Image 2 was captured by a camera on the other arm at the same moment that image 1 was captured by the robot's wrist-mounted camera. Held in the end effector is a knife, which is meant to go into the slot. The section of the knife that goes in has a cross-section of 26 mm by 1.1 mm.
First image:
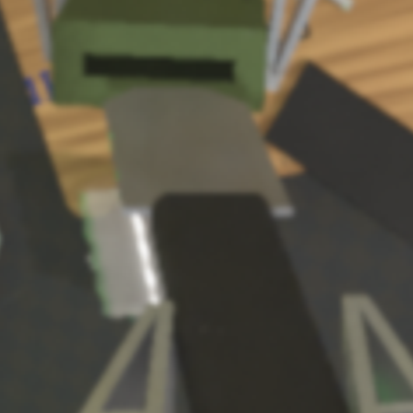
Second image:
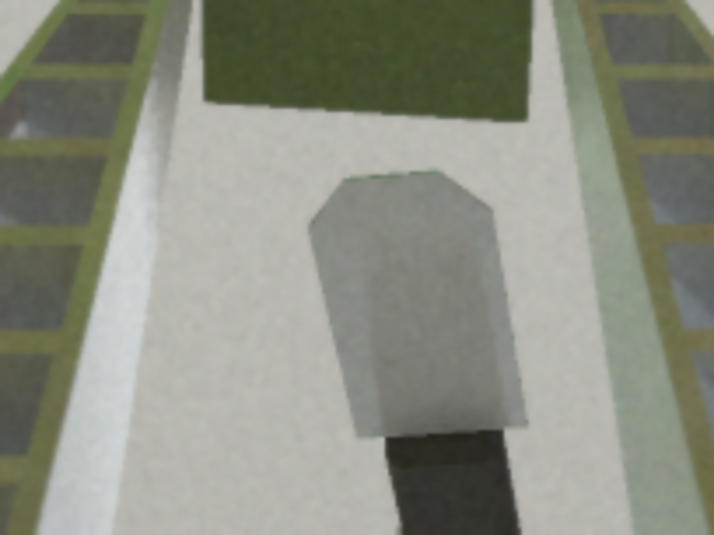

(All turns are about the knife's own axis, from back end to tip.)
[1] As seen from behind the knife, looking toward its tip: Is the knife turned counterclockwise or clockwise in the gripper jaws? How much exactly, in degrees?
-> 6 degrees clockwise
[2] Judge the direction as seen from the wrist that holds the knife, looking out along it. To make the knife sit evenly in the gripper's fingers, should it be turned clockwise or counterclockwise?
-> Counterclockwise
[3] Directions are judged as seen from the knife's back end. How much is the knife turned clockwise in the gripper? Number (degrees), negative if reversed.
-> 6
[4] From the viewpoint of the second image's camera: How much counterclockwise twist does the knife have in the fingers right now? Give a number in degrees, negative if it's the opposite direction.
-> 6
